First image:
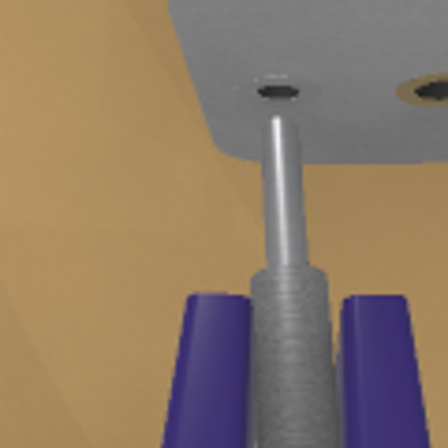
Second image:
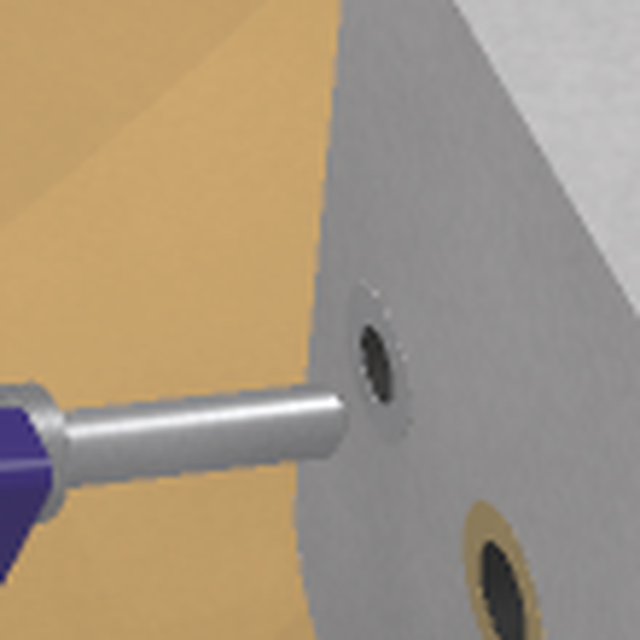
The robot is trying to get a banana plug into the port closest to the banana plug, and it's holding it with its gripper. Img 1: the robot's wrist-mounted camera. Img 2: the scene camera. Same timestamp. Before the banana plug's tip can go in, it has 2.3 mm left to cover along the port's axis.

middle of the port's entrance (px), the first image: x=278, y=92
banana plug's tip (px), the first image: x=279, y=124
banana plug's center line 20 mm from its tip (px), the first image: x=289, y=299
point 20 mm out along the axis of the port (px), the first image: x=276, y=287
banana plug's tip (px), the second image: x=331, y=419
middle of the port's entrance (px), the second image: x=377, y=364
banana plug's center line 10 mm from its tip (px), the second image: x=169, y=437
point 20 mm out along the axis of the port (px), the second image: x=19, y=459
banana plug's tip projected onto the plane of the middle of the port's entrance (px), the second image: x=372, y=408
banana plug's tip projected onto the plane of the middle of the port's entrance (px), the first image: x=279, y=103
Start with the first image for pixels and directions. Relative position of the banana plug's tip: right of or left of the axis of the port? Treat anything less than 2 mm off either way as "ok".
ok
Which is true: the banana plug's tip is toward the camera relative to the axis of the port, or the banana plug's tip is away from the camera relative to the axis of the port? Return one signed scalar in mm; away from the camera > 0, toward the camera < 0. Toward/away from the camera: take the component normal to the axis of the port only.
3.4
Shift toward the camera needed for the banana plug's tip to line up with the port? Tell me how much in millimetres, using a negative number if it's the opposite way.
3.4
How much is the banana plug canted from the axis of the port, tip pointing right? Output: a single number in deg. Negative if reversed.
-3
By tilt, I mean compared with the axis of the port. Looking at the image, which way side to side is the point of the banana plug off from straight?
Left
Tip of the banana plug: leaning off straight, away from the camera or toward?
Away
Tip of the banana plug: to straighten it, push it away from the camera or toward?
Toward
